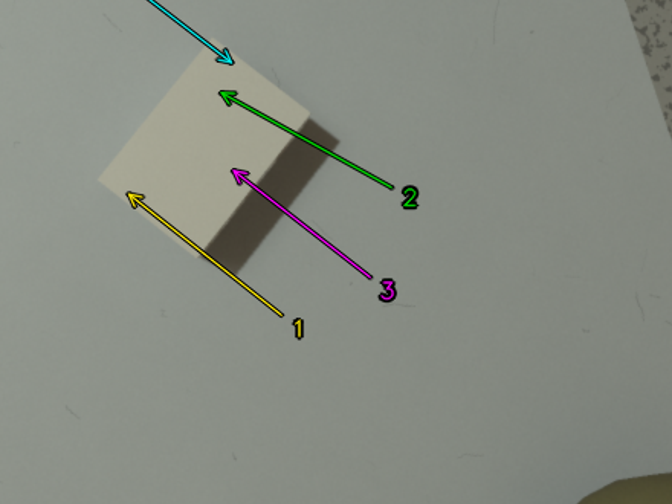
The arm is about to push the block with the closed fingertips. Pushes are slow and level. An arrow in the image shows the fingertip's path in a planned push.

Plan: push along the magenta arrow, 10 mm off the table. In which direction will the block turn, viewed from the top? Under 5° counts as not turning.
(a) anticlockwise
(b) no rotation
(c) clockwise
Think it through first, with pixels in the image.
The push goes from (370, 277) to (233, 170).
In the image, it goes mostly left.
The center of mass is at (206, 151).
The push's line passes through the center of mass.
Pushing left, through the center of mass, slides it with almost no turn.
Answer: b
